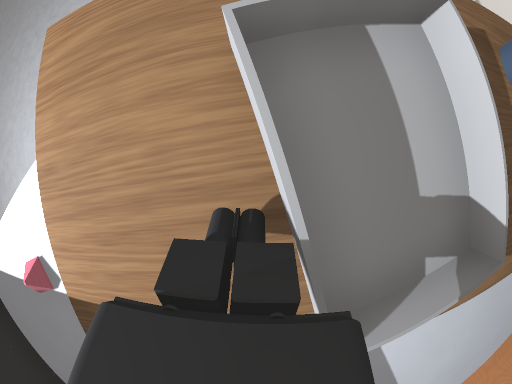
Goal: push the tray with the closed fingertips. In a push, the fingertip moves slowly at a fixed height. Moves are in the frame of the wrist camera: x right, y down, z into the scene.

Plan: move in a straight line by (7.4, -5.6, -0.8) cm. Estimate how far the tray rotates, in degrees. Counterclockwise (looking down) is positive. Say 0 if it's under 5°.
-11
